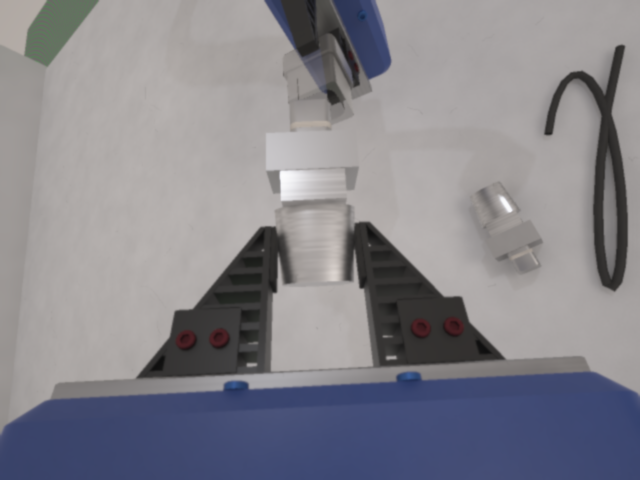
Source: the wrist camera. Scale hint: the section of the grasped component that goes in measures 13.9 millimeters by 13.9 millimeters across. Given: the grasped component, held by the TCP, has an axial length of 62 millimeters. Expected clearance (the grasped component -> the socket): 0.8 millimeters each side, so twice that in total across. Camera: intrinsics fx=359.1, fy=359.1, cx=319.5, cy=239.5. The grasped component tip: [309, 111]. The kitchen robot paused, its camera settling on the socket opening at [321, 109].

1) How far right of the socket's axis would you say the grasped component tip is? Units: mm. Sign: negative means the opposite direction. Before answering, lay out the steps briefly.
Tip at [309, 111], socket at [321, 109]
Gap along the axis ≈ 11.5 mm
Pushed straight in, it lands at [308, 88]
Its miss has a component of 11.9 px left
Scale that way ≈ 2.62 px/mm
Offset = 11.9 / 2.62 = 4.5 mm
Answer: -4.5
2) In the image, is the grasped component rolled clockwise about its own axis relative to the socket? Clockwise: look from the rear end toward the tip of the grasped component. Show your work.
Across its tip, its midline runs from [291, 112] to [328, 110]
Matched to the socket, that would run from [293, 117] to [326, 105]
So it's rolled about 25° clockwise
Answer: Yes
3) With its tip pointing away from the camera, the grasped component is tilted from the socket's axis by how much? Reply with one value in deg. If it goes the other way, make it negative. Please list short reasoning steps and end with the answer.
If it were straight, the grasped component would be seen about 45° from end-on
It's seen about 53° from end-on
Its rear end leans 53 - 45 = 8° farther from the camera, so its tip points closer to the camera
Answer: -8
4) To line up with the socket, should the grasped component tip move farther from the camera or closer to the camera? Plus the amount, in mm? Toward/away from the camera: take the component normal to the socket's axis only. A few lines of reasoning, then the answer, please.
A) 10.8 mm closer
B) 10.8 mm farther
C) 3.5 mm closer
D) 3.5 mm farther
Tip at [309, 111], socket at [321, 109]
Gap along the axis ≈ 11.5 mm
Pushed straight in, it lands at [308, 88]
Its miss has a component of 22.0 px closer to the camera
Scale that way ≈ 2.04 px/mm
Offset = 22.0 / 2.04 = 10.8 mm
Answer: B
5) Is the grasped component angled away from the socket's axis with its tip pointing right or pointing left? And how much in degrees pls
2° right
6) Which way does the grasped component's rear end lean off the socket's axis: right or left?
Left
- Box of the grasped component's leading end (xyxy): [289, 98, 328, 123]
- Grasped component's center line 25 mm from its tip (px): [312, 175]
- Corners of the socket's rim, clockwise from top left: [295, 103], [331, 87], [347, 114], [313, 127]
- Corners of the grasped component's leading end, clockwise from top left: [289, 100], [328, 98], [328, 122], [292, 123]
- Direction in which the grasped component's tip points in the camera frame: [-0.05, -0.95, 0.29]
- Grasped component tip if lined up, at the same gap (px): [324, 131]
